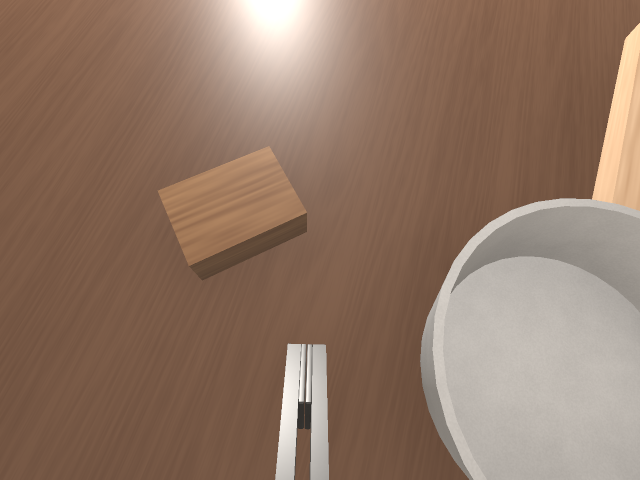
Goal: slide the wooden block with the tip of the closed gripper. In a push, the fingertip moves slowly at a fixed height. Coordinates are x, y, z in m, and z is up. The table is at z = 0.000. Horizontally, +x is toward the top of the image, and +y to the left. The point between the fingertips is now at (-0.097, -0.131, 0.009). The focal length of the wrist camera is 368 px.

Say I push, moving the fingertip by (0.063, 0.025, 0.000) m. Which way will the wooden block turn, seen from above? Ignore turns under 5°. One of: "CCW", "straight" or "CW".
CCW

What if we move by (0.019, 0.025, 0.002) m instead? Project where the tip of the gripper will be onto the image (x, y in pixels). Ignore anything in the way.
(248, 308)

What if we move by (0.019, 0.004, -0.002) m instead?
(298, 312)

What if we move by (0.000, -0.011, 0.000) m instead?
(332, 356)
